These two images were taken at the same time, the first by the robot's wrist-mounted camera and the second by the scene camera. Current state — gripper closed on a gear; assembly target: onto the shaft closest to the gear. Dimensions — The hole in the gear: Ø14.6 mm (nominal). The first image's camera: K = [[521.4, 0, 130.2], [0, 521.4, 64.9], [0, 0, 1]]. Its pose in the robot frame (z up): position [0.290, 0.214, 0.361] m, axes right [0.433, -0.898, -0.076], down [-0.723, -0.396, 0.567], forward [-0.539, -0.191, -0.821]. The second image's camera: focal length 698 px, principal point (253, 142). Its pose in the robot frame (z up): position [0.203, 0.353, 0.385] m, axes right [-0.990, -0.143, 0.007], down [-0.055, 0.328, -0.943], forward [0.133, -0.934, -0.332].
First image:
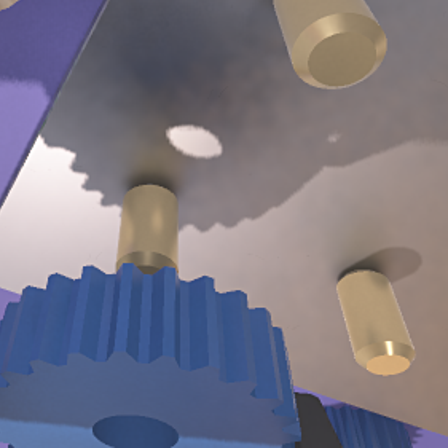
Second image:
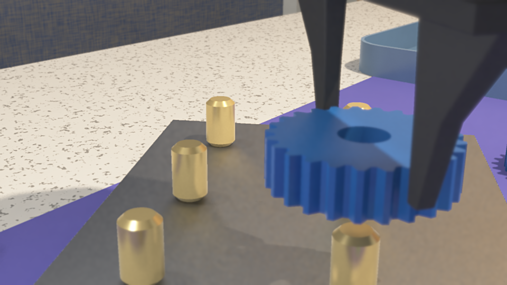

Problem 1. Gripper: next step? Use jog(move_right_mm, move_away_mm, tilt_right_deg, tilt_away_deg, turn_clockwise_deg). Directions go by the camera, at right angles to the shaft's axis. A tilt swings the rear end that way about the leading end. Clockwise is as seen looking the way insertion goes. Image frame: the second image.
jog(-0.4, 0.1, 0, 0, 0)
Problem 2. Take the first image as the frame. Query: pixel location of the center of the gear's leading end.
(140, 349)
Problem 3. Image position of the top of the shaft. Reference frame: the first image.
(146, 279)
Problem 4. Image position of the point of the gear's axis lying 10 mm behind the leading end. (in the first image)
(136, 408)
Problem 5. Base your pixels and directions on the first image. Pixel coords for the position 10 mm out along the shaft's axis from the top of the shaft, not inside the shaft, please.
(143, 325)
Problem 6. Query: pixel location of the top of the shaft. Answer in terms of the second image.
(356, 229)
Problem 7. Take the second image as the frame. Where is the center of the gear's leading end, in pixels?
(360, 182)
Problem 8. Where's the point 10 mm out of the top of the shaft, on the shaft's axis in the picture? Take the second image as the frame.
(358, 197)
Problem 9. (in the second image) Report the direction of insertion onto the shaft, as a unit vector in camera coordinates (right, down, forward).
[-0.01, 0.94, 0.33]
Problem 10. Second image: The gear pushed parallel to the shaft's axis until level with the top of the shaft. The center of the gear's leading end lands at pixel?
(357, 229)
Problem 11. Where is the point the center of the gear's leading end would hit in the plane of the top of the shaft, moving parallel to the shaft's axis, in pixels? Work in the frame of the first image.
(144, 279)
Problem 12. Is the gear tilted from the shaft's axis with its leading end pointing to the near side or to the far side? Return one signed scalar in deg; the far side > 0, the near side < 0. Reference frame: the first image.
0
